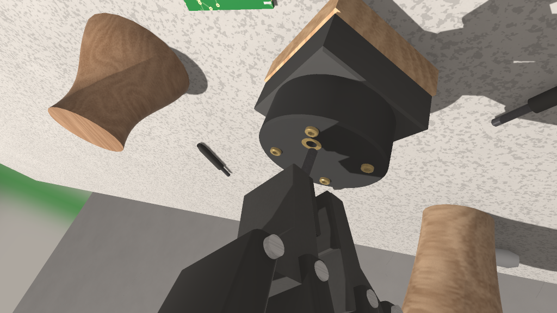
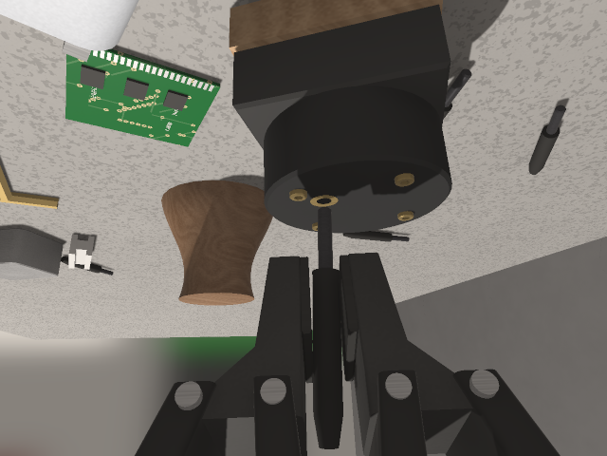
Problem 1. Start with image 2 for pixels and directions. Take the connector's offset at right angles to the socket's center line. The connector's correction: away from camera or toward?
Away from the camera.
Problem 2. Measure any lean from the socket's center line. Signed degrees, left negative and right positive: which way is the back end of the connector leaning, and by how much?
-2°
